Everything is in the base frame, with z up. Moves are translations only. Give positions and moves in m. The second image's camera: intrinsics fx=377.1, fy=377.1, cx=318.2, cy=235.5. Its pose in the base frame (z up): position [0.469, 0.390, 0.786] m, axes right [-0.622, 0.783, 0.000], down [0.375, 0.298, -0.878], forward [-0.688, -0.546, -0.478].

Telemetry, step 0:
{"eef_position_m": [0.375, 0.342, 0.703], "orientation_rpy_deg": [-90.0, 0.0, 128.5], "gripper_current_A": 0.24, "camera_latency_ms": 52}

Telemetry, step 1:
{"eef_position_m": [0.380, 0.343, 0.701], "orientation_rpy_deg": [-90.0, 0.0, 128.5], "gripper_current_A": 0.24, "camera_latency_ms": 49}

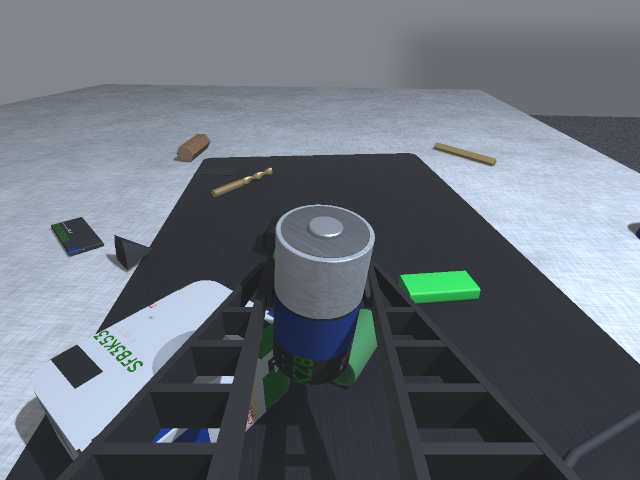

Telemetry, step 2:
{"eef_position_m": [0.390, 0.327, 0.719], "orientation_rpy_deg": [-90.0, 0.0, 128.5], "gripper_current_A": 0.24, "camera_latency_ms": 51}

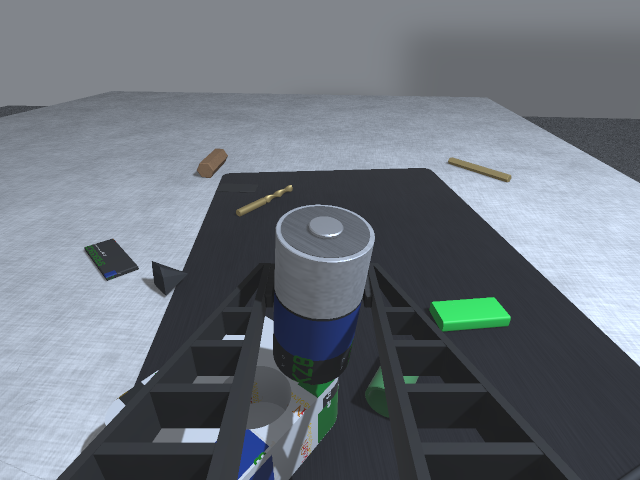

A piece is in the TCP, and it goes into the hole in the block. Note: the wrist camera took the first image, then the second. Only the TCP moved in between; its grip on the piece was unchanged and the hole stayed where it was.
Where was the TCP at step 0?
[0.375, 0.342, 0.703]

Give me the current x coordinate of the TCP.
0.390
